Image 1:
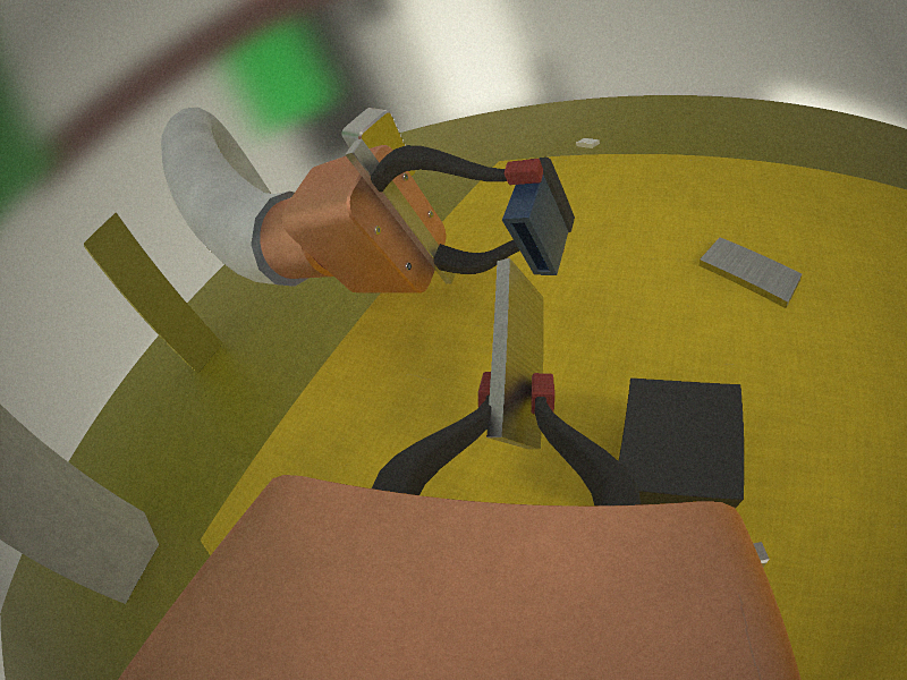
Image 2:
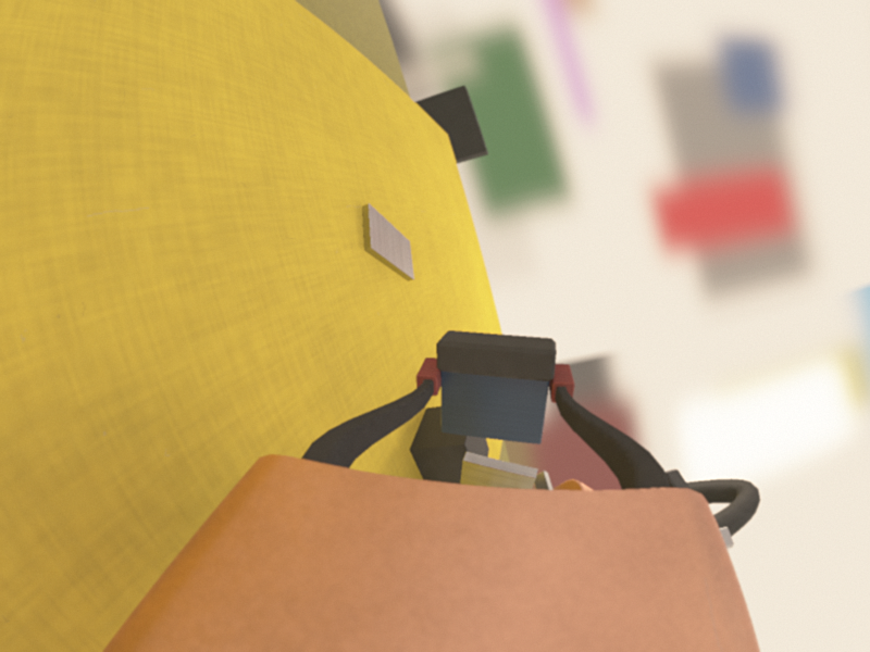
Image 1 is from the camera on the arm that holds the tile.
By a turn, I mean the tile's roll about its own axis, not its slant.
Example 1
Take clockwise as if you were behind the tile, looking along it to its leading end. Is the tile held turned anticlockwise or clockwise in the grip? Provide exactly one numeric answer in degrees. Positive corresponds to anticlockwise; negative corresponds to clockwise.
24

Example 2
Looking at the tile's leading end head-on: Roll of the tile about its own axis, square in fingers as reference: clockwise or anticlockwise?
Clockwise

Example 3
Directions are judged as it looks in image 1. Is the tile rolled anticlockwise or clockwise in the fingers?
Anticlockwise
